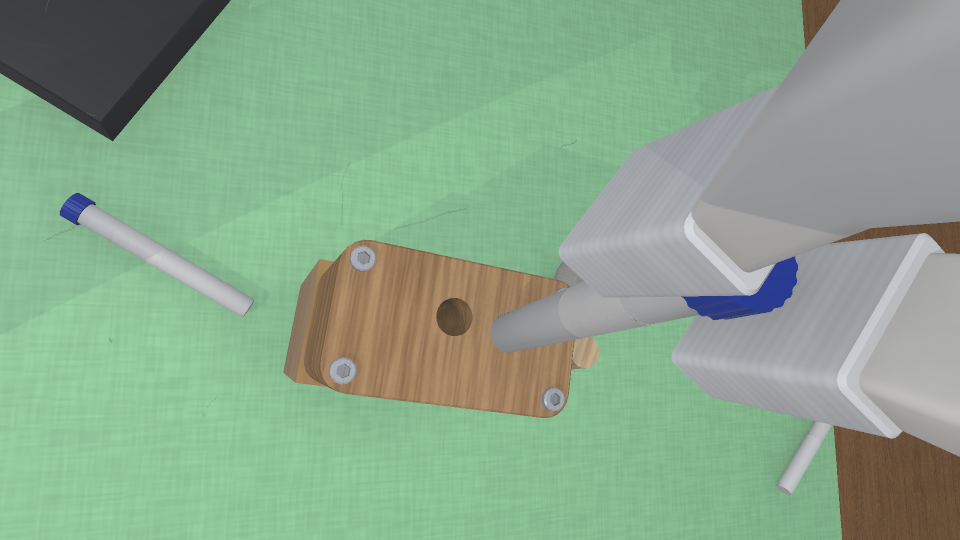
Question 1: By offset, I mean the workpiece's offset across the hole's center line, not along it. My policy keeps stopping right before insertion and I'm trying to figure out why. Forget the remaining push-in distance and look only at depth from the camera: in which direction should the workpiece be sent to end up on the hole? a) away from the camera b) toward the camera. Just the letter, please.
b
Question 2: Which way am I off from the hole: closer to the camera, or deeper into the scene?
Deeper into the scene.
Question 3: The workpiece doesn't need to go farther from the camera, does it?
No, it doesn't.
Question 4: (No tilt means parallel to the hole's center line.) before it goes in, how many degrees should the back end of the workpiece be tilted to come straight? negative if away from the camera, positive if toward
-4°
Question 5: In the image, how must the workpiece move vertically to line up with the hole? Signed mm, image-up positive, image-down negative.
+6 mm
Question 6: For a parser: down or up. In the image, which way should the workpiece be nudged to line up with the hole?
up
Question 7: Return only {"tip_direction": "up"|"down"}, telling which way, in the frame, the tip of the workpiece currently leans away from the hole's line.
{"tip_direction": "down"}
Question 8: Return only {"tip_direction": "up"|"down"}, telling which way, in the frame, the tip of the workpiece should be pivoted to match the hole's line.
{"tip_direction": "up"}
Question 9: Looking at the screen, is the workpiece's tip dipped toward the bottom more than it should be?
Yes
